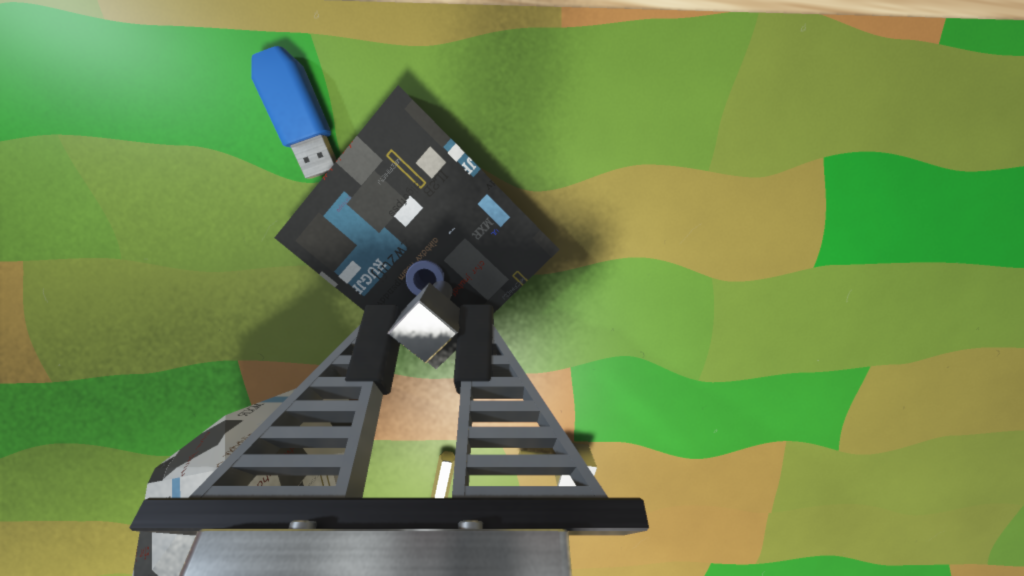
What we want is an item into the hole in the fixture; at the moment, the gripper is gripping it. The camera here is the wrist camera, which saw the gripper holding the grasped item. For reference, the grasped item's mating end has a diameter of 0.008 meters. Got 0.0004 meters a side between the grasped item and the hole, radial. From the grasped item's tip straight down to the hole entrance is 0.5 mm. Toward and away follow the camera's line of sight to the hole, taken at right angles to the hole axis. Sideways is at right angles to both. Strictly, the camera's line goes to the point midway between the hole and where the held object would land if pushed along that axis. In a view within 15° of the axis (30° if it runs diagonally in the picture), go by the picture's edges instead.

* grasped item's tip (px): [441, 290]
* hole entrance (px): [424, 280]
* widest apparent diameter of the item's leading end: 21 px
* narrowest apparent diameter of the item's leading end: 19 px
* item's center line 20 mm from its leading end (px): [431, 312]
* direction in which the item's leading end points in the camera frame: [0.00, -0.36, 0.93]
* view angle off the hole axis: 19°
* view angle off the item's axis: 23°
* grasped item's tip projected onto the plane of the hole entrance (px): [442, 290]

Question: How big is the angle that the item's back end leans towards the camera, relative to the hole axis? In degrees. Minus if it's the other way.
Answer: -5

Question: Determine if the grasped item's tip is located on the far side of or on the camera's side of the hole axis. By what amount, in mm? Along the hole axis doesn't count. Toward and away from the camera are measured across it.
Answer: 0.2 mm to the far side
